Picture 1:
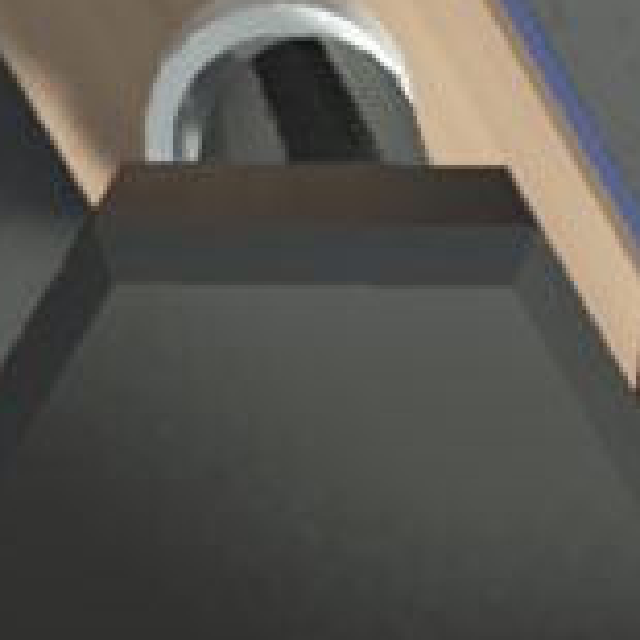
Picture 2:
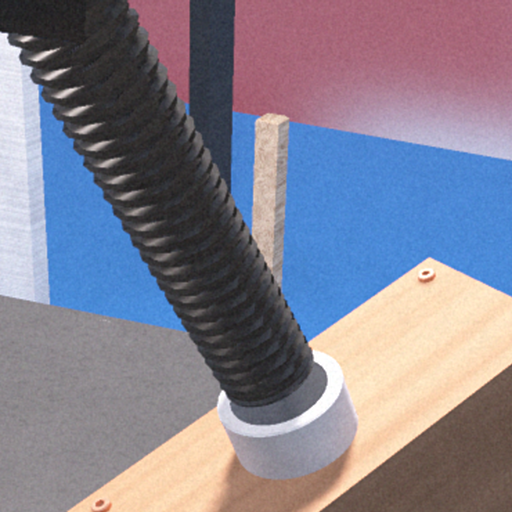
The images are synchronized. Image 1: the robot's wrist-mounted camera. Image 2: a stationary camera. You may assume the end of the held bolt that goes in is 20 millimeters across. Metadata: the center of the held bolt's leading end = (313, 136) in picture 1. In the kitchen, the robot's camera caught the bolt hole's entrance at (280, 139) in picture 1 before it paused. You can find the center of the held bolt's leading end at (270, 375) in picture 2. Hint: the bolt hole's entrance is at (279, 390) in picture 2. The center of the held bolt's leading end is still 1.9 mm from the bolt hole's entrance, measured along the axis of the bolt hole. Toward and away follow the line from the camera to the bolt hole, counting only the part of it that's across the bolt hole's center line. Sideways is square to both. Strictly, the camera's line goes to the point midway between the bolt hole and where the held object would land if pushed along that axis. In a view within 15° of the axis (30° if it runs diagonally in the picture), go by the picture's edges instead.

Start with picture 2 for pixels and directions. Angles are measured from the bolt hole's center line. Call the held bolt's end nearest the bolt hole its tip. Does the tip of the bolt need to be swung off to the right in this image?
No.
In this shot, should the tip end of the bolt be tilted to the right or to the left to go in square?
It should be tilted to the left.
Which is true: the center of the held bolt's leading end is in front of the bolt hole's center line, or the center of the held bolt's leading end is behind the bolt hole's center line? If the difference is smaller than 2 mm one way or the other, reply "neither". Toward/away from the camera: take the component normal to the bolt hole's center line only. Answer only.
Behind
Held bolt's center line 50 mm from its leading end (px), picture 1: (312, 267)
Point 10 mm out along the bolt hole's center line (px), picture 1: (278, 170)
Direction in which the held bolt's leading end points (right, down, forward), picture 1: [0.00, -0.02, 1.00]
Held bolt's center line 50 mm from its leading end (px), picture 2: (149, 160)
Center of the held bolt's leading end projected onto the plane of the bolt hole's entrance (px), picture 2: (273, 382)
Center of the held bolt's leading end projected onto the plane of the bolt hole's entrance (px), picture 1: (313, 131)
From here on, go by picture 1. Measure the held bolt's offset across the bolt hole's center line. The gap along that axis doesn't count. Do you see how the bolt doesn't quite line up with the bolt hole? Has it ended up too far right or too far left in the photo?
It's ended up too far right.
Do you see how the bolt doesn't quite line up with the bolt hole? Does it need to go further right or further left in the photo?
It needs to go further left.
